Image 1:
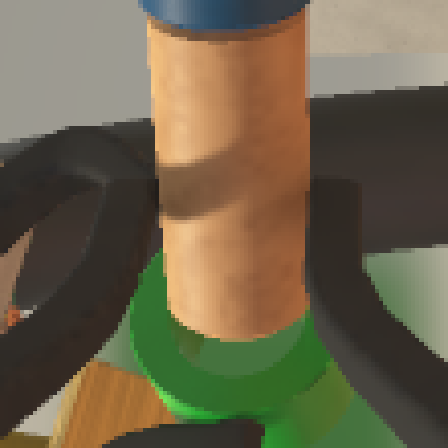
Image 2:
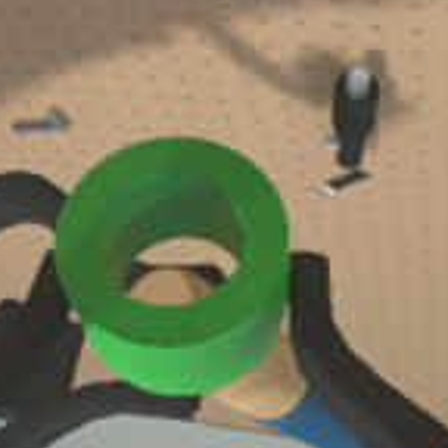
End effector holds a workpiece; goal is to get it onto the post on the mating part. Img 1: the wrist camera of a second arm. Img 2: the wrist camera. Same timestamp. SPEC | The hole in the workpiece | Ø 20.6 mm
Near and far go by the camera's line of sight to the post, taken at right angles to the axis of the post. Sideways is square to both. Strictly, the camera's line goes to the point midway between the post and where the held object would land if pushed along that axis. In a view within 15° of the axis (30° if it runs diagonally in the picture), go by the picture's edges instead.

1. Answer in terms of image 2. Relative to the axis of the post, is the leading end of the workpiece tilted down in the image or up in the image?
down
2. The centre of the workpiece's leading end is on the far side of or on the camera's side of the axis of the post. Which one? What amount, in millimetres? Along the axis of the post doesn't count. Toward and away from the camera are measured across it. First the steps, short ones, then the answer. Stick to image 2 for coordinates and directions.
Leading end at (183, 296), post at (155, 310)
Gap along the axis ≈ 12.6 mm
Pushed straight on, it lands at (227, 323)
Its miss has a component of 69.0 px towards the camera
Scale that way ≈ 4.29 px/mm
Offset = 69.0 / 4.29 = 16.1 mm
Final answer: 16.1 mm to the camera's side
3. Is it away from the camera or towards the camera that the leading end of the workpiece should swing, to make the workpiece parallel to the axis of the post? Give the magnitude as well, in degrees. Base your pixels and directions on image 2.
27° towards
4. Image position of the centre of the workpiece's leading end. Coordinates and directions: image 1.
(237, 310)
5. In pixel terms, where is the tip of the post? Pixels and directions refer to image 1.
(240, 304)
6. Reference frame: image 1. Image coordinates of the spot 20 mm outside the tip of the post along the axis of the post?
(246, 422)
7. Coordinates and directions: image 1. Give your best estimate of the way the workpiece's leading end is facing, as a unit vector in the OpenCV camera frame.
[-0.08, -0.54, -0.84]
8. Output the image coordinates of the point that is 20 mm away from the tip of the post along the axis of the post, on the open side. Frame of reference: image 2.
(81, 267)
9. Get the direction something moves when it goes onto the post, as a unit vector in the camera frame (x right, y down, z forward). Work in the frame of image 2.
[0.49, 0.42, 0.77]
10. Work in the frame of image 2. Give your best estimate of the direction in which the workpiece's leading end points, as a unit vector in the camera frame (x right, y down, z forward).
[-0.03, 0.46, 0.89]
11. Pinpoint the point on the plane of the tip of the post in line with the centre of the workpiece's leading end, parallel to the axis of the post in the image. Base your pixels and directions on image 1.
(233, 237)
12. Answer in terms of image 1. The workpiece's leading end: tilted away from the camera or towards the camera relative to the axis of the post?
towards
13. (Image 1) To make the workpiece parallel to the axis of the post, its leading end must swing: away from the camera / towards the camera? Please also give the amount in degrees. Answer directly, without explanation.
30° away
